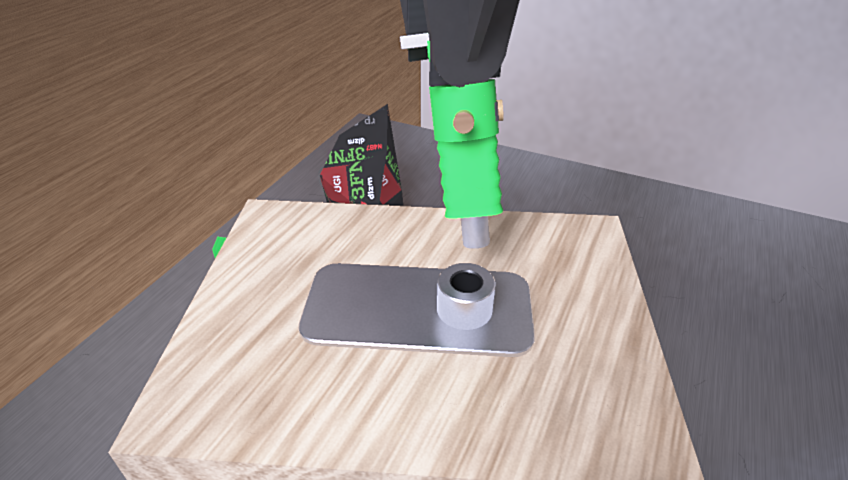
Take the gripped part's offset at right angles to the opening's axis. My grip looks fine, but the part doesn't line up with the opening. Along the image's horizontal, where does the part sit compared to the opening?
To the right of it.

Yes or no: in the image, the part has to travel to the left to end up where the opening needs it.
Yes

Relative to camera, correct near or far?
Near

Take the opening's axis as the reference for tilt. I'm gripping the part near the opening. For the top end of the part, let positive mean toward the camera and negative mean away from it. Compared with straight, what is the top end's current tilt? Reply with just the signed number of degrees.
-20

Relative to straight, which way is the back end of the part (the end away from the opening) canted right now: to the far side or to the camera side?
Far side

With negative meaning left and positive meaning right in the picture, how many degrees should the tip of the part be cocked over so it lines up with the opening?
-9°

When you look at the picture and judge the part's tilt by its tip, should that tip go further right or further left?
The tip should go further left.

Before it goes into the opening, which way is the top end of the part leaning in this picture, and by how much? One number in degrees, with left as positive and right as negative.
9°
